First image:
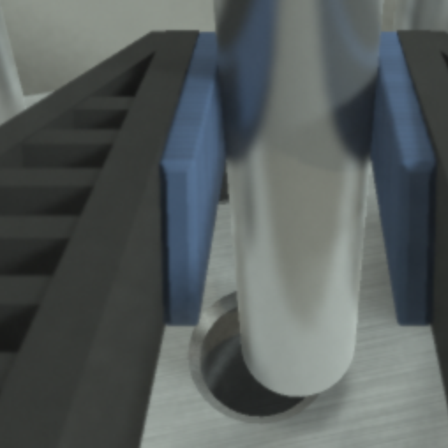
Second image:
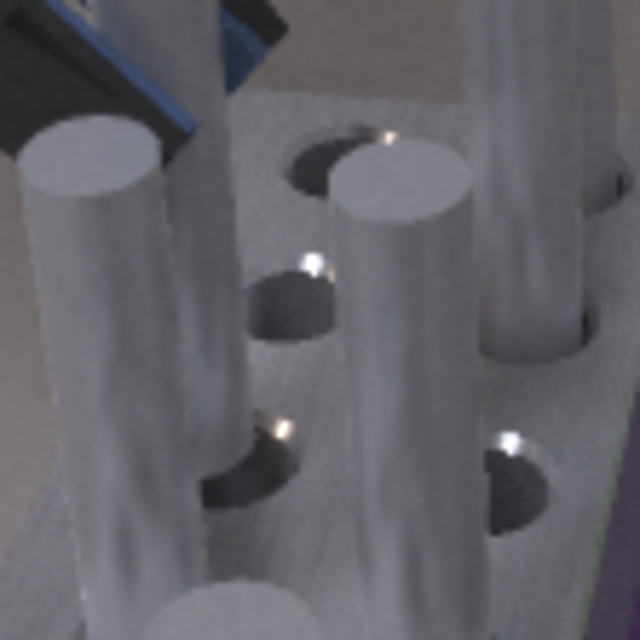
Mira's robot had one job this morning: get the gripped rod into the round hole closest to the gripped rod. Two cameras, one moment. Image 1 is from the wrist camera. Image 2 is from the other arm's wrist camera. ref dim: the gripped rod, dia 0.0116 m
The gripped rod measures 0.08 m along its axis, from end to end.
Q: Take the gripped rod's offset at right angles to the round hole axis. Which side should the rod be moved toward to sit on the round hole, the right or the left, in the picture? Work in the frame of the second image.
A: right

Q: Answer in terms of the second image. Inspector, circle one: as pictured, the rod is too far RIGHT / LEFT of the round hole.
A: Left

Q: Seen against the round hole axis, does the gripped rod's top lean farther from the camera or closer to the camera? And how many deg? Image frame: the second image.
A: 1 degree farther

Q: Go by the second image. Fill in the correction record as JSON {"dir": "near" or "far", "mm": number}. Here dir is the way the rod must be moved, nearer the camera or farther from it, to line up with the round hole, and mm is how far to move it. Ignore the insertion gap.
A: {"dir": "far", "mm": 2.8}

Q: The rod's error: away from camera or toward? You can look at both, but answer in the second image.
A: Toward the camera.

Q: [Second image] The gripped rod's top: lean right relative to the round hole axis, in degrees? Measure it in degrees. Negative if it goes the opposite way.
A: 1

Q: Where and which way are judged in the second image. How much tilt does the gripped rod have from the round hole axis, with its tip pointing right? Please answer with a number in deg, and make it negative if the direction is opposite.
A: -1
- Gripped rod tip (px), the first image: (298, 341)
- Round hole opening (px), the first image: (260, 352)
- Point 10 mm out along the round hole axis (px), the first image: (260, 310)
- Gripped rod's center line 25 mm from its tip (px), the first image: (298, 218)
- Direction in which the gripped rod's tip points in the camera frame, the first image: [0.00, 0.62, 0.78]
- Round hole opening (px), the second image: (227, 457)
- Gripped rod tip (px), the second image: (196, 440)
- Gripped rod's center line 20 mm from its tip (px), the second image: (179, 272)
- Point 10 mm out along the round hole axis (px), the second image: (218, 378)
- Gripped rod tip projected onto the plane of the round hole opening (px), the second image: (200, 479)
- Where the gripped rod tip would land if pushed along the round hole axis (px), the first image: (296, 361)
